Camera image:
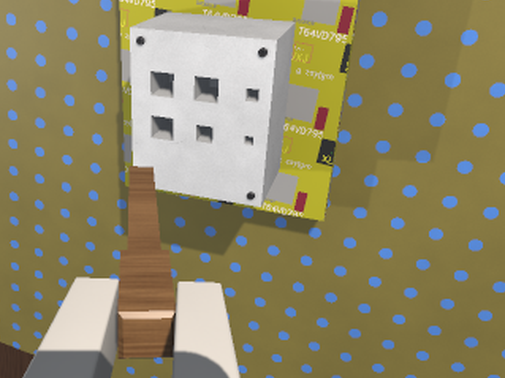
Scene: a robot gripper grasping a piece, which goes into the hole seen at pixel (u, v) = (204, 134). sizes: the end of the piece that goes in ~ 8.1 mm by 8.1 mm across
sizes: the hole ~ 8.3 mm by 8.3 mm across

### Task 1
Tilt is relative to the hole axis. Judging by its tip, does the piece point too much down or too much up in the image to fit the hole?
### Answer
down
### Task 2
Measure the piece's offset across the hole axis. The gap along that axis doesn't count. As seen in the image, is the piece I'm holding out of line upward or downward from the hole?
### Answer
upward
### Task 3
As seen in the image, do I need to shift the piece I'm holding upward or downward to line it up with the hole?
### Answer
downward
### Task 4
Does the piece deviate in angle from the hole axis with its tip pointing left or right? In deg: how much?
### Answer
Left, 24 degrees
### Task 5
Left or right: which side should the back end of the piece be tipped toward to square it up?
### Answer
Left
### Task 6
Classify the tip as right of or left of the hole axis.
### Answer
Right
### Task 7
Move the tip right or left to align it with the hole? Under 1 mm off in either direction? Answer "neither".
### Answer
Left
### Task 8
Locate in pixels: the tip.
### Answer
(141, 177)
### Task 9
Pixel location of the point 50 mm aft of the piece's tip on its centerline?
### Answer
(143, 248)
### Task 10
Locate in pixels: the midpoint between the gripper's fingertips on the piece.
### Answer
(147, 312)
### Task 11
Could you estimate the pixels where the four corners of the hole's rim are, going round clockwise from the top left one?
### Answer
(196, 124), (213, 127), (212, 143), (195, 141)
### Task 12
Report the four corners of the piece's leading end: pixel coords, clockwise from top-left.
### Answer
(129, 166), (153, 166), (152, 188), (129, 188)
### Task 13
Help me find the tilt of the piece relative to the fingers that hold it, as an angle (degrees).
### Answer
7 degrees
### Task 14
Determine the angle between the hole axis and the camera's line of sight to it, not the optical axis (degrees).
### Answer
26 degrees
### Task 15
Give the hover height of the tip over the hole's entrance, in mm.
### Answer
83.6 mm
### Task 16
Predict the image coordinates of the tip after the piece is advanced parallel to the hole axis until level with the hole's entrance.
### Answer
(212, 106)
